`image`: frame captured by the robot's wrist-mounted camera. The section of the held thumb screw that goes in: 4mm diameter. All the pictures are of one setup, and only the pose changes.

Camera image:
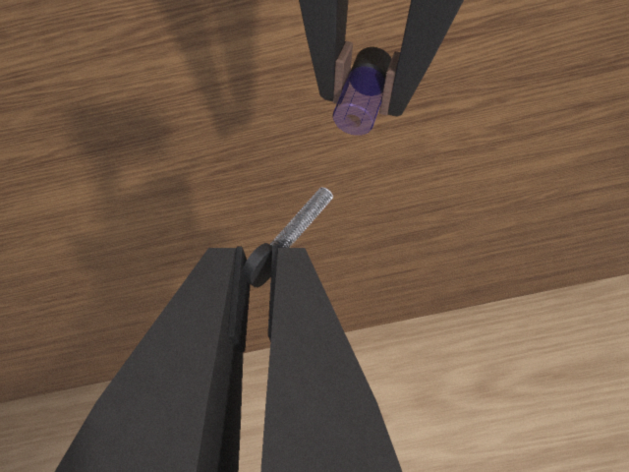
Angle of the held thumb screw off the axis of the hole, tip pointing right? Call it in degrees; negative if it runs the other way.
19
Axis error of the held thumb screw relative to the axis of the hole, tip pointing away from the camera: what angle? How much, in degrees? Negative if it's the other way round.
-4
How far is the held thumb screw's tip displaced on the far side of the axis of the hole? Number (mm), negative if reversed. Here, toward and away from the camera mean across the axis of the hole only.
-1
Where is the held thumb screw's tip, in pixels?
[326, 192]
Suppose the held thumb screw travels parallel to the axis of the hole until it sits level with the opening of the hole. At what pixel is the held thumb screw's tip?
[354, 118]

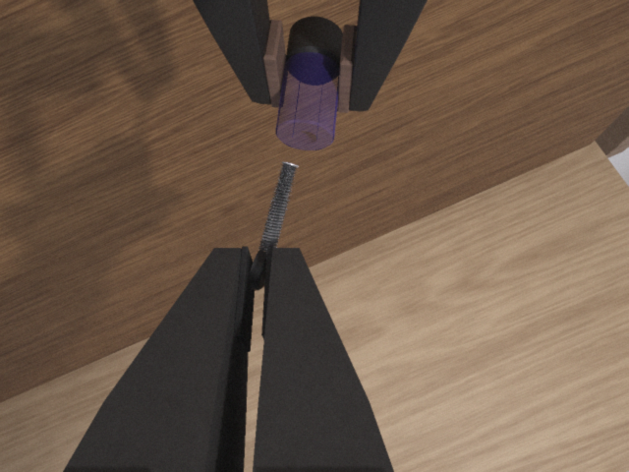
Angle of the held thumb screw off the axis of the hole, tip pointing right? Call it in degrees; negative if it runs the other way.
8
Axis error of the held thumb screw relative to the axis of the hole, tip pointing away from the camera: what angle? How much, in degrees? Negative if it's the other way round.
-24
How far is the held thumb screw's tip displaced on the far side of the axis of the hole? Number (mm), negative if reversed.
9
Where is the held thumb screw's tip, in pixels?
[290, 163]
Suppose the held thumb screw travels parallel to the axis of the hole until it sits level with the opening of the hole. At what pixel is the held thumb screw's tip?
[290, 157]

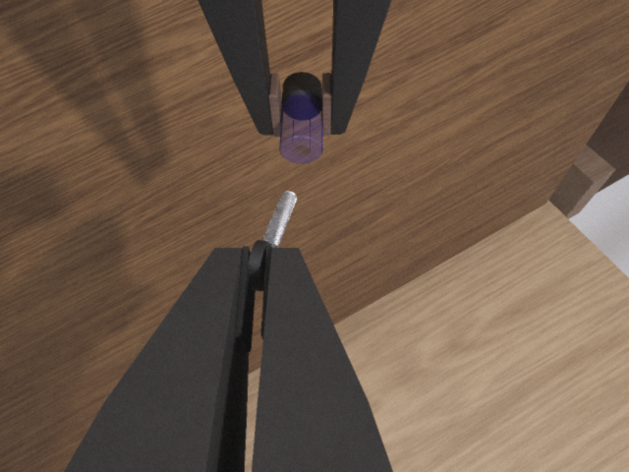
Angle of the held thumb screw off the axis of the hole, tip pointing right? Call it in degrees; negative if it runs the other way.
14
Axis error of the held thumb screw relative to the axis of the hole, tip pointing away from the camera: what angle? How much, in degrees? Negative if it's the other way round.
16
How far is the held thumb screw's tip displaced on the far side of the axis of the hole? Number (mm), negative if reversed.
4
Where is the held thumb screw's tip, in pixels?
[289, 196]
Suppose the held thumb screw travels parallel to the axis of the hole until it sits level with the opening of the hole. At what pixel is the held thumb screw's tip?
[290, 160]
